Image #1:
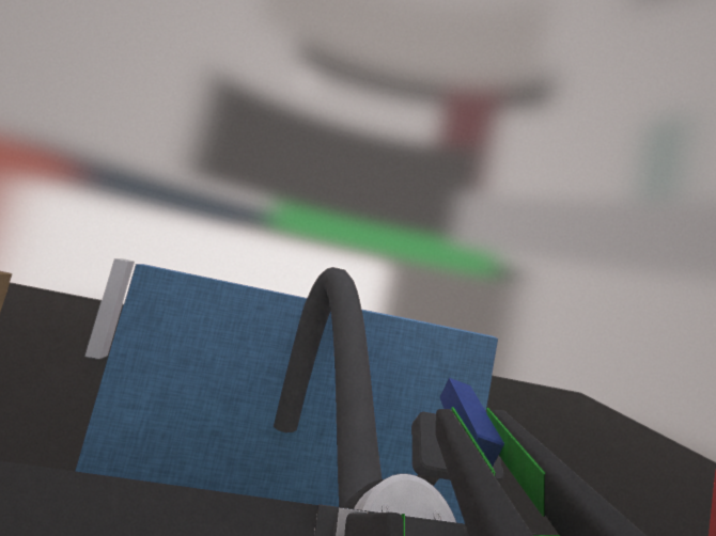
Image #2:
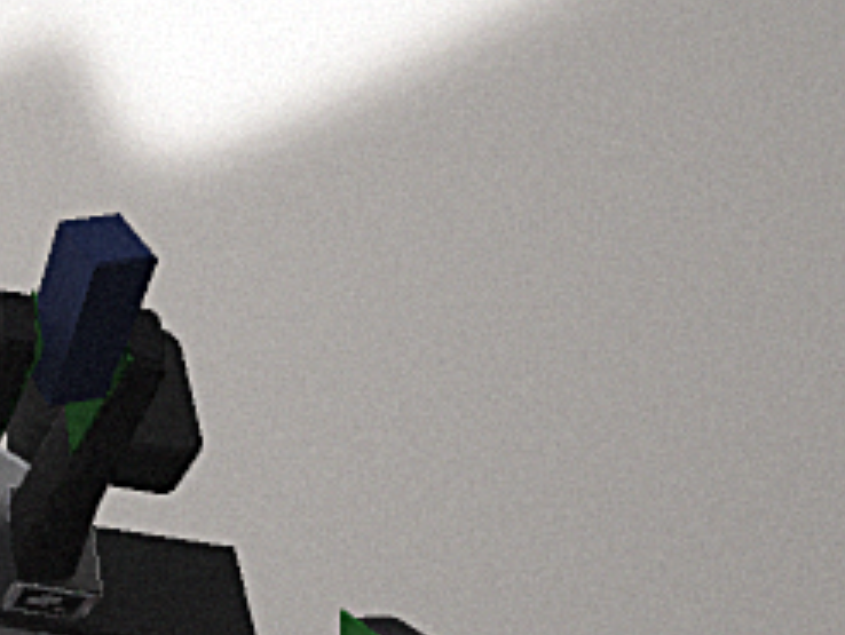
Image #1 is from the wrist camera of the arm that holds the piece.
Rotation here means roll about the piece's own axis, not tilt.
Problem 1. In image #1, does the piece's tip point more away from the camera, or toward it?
Away
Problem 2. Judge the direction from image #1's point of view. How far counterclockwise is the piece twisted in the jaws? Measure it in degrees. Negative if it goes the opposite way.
-20
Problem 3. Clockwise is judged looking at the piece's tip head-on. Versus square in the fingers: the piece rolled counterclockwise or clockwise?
Counterclockwise
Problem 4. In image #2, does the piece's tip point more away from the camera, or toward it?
Toward
